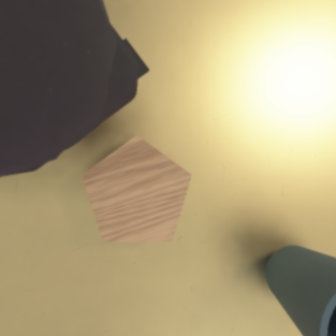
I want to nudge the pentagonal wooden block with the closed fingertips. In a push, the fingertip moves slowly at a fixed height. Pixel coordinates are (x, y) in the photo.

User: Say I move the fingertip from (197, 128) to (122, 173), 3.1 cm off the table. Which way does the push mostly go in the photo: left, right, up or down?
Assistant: left

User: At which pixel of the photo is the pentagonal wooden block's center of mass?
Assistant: (136, 190)

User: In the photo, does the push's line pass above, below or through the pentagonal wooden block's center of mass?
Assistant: Above it

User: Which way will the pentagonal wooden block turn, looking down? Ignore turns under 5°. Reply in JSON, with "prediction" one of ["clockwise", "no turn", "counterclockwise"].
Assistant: {"prediction": "counterclockwise"}
